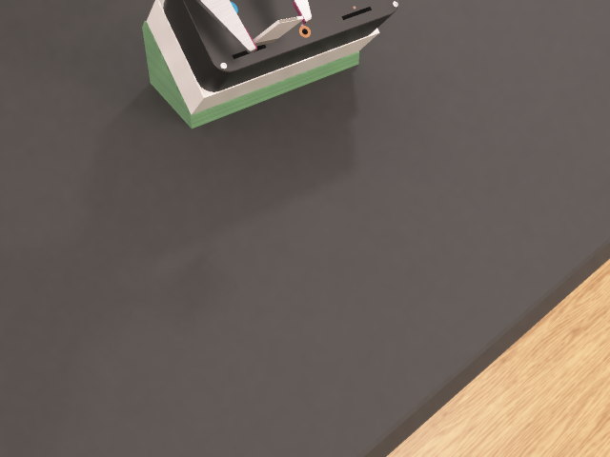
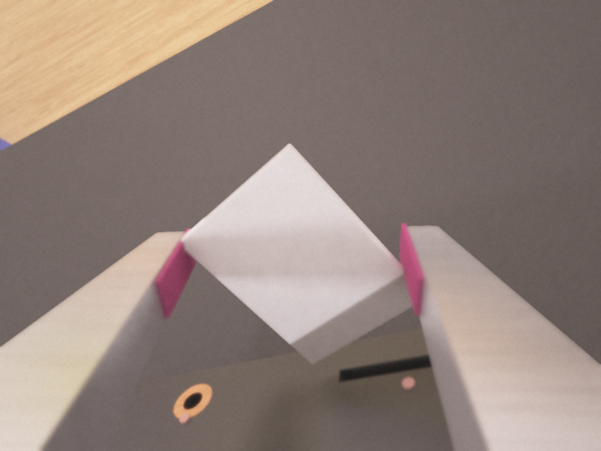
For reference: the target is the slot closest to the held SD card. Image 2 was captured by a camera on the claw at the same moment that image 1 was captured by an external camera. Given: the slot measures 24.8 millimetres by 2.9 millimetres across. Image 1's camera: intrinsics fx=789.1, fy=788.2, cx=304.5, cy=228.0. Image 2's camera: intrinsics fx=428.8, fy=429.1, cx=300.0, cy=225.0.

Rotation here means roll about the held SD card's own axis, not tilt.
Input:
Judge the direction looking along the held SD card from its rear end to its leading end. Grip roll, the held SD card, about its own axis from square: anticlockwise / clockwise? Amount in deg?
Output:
5° clockwise

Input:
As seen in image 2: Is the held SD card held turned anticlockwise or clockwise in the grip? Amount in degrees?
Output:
5° clockwise

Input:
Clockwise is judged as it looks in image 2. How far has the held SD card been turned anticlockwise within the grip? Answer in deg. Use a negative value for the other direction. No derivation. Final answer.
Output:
-5

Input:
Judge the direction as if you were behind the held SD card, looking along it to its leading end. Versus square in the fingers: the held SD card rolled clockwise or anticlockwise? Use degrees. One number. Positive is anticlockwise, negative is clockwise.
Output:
-5
